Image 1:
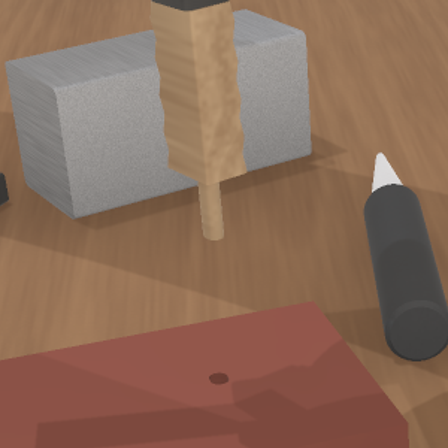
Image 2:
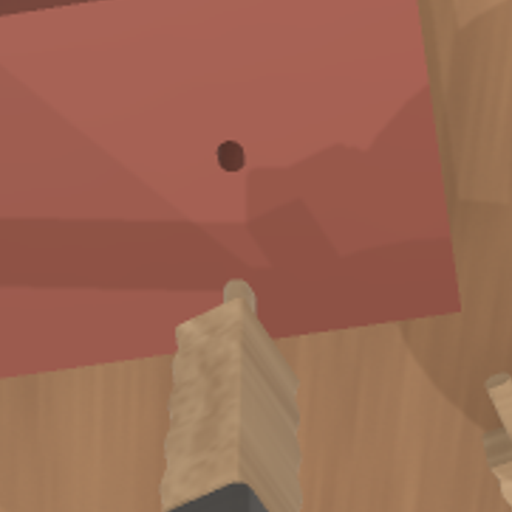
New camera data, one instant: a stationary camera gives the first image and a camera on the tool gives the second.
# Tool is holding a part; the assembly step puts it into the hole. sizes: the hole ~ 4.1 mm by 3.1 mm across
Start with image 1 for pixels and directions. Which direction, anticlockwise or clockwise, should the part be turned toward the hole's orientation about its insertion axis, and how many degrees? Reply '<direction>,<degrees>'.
clockwise,19.5
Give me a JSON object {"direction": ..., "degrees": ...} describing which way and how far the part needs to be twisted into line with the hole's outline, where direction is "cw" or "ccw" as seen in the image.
{"direction": "cw", "degrees": 19.5}
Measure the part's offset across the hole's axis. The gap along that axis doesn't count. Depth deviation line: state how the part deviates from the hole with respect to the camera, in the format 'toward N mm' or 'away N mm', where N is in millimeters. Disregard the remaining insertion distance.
toward 2 mm
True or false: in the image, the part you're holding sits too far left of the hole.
False
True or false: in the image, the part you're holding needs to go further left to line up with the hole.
True
